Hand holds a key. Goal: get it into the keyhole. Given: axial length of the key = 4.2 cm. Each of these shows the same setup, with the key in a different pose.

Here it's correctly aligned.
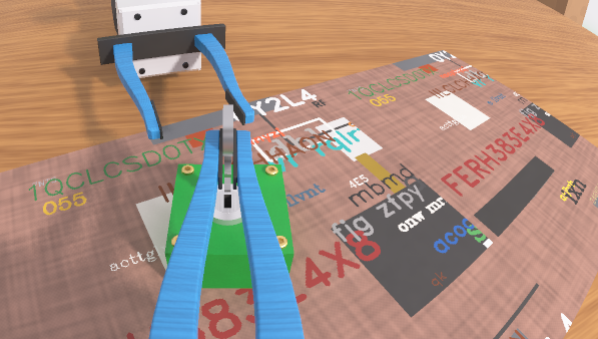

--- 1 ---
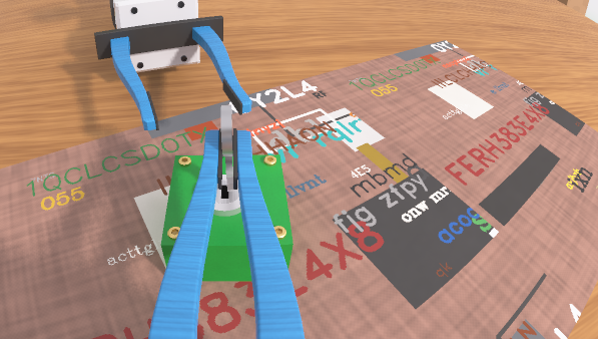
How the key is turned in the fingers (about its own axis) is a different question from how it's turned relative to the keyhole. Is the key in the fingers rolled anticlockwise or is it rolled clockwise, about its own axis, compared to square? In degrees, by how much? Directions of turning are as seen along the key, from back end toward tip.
0.0 degrees

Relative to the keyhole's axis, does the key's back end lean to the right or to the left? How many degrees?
Left, 1.7 degrees
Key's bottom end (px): x=230, y=189

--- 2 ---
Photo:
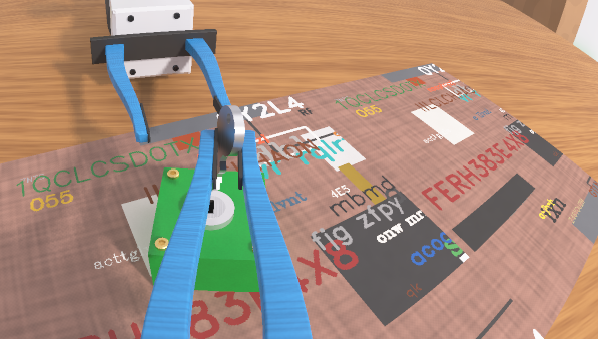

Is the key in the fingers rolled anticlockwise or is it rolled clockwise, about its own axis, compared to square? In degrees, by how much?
Anticlockwise, 17.1 degrees

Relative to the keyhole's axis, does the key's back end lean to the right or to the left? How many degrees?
Right, 9.2 degrees
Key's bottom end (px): x=213, y=188

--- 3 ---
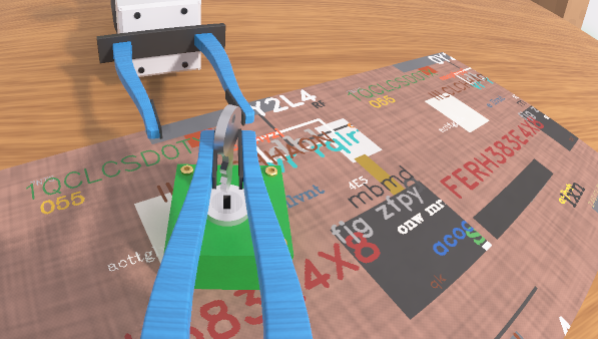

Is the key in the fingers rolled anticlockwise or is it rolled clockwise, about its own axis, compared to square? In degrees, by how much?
Clockwise, 20.8 degrees

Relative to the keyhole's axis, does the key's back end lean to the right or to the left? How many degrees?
Right, 1.3 degrees
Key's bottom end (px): x=225, y=189

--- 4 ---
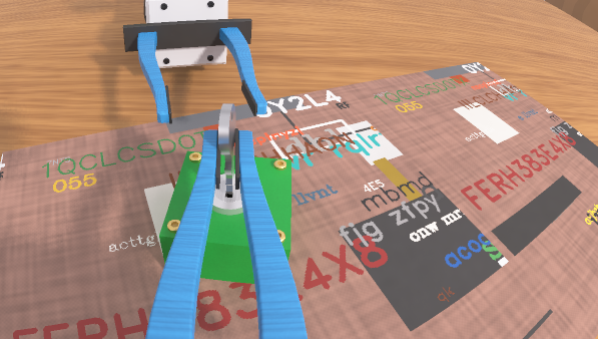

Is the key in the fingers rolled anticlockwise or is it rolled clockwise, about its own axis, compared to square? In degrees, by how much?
Clockwise, 8.2 degrees

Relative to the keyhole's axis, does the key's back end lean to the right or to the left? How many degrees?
Left, 2.7 degrees
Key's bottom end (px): x=230, y=192

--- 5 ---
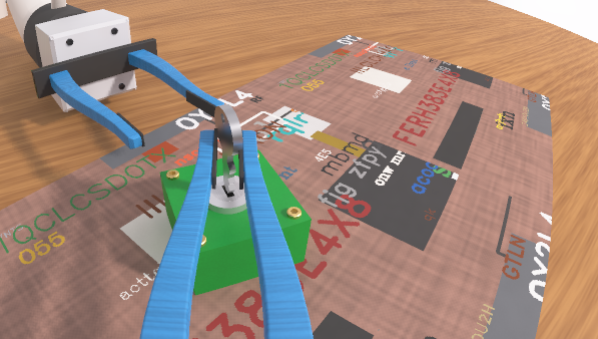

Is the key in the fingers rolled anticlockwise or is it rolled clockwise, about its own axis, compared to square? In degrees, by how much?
Anticlockwise, 22.4 degrees

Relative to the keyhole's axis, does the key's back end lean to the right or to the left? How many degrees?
Left, 0.2 degrees
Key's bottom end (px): x=230, y=190
